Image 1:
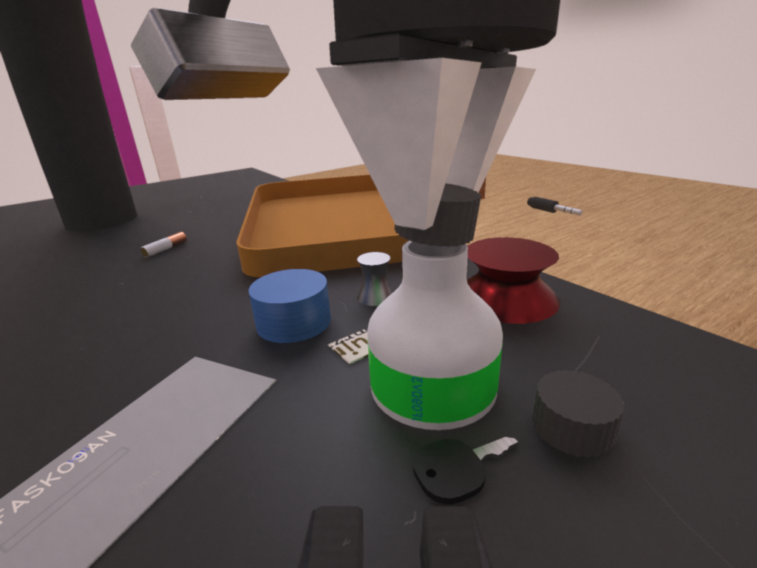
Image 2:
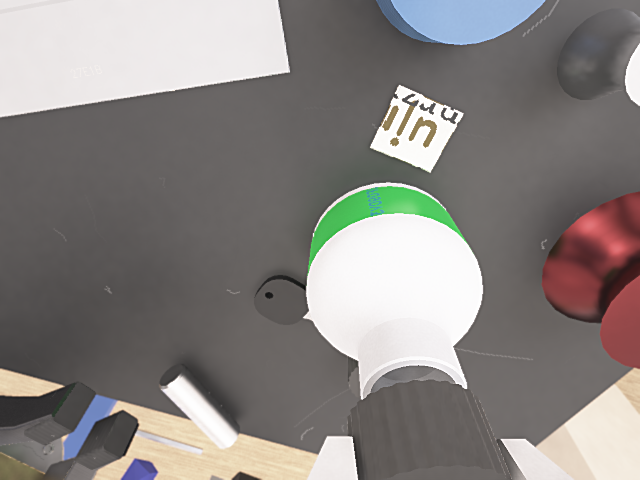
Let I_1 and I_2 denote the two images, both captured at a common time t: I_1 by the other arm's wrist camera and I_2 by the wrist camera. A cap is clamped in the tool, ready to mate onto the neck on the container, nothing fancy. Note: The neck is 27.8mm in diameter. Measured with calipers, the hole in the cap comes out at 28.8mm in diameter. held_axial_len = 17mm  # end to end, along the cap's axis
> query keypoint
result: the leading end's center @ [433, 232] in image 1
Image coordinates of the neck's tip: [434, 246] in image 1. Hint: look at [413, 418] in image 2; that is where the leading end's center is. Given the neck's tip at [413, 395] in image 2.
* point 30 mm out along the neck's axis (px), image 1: [435, 175]
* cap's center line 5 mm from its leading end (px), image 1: [435, 220]
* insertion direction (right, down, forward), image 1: [0.05, 0.90, 0.44]
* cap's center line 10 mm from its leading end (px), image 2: [423, 462]
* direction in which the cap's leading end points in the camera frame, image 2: [-0.03, -0.58, 0.82]
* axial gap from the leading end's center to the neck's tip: 7 mm
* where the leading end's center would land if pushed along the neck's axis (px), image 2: [408, 395]
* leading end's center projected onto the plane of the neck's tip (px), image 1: [433, 247]
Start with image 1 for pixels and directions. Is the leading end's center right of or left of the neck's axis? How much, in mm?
1 mm left
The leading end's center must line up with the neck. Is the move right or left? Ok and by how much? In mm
1 mm right
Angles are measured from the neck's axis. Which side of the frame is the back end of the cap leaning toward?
Right
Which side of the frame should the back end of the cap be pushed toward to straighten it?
Left
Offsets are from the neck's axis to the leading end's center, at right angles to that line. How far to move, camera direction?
1 mm away from the camera.
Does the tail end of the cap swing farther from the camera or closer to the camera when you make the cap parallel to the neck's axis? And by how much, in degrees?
1 degree closer
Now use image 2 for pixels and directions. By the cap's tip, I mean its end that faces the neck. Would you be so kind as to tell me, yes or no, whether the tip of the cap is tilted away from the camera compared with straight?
No
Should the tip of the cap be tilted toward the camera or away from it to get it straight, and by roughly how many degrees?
Away from the camera, 6°
